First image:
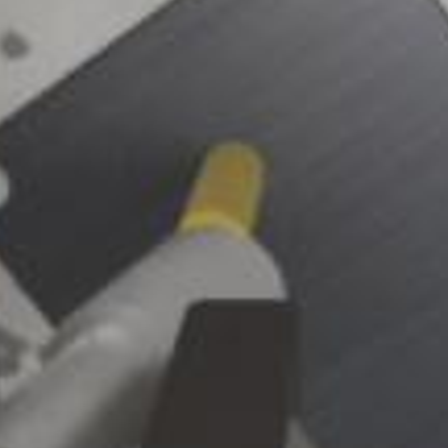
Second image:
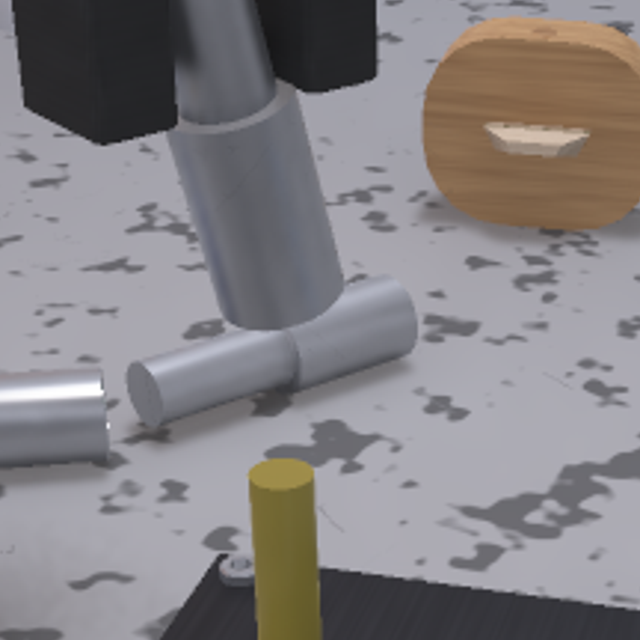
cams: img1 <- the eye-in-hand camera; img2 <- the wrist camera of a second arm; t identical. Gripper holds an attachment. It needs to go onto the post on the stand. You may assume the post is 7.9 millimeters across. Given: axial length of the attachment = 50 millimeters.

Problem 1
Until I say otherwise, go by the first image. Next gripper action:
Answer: Swing the attachment's tail end 13° right and 5° towards the camera, pivoting on its leading end. Move the attachment 1.8 mm left and 1.7 mm away from the camera. Then slide it straight on.

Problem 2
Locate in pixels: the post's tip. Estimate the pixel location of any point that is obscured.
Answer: [211, 244]

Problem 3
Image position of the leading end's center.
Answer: [215, 295]

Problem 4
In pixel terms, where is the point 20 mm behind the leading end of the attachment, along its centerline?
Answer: [141, 366]

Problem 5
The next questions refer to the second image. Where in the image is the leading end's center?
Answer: [282, 295]

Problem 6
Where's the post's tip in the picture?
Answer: [281, 473]

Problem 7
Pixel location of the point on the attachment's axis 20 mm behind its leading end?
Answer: [238, 138]

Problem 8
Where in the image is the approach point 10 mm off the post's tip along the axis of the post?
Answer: [277, 397]

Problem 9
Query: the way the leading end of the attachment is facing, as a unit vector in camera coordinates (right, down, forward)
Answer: [0.14, 0.73, 0.67]

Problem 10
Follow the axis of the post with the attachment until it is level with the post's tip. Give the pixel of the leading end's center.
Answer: [291, 464]

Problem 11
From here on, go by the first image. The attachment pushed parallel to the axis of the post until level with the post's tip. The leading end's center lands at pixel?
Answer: [231, 234]

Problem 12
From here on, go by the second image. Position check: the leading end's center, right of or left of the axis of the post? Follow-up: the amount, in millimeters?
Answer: 1.2 mm right

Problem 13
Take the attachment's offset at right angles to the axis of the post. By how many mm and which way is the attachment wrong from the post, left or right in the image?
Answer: 1.2 mm right

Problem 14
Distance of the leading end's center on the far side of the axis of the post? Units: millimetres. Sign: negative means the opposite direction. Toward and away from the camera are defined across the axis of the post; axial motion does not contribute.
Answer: 2.2

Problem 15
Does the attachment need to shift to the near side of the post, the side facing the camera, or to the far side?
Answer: near
